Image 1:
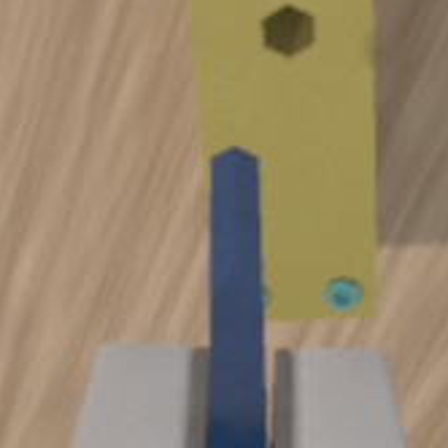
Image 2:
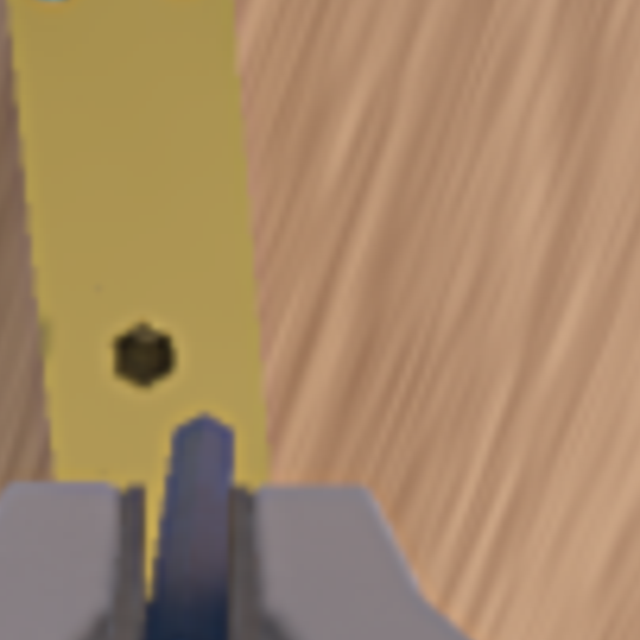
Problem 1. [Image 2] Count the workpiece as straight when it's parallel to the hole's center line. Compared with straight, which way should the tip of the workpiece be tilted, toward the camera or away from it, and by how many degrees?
Toward the camera, 3°
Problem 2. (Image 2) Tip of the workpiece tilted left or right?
Right
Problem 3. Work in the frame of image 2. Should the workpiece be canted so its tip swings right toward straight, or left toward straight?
Left
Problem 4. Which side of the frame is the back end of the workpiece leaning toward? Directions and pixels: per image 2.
Left
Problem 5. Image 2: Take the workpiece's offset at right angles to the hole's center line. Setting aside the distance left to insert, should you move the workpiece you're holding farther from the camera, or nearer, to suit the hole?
Farther
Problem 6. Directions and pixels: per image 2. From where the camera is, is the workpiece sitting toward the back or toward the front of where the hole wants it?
front
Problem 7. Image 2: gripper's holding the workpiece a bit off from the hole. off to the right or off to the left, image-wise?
to the right
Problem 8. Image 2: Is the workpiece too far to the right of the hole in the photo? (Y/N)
Y
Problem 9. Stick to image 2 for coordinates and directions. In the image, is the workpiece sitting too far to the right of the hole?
Yes
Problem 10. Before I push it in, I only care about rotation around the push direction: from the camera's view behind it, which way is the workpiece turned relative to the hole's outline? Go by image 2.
Clockwise
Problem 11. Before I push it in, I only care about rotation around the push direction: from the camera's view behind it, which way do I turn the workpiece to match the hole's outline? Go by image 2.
Counterclockwise
